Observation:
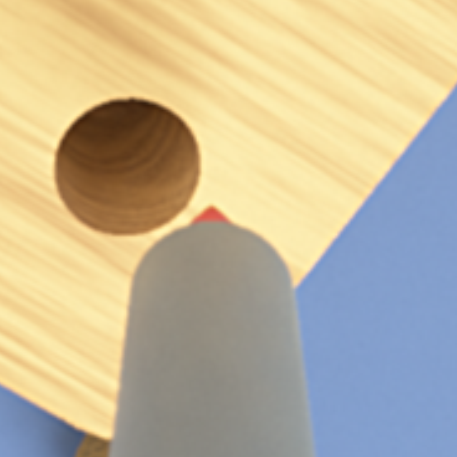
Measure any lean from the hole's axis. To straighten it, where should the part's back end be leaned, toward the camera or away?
It should be leaned away from the camera.
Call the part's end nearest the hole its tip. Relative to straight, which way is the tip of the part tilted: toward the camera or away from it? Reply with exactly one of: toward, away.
away
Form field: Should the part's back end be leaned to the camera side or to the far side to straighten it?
The back end should be leaned 7° to the far side.
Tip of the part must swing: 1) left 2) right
1
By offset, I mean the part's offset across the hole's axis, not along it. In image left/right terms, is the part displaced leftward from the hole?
No
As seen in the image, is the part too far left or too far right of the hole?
Too far right
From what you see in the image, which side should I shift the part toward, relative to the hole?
The left
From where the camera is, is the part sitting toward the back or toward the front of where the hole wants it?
back
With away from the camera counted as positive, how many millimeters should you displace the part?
-3 mm
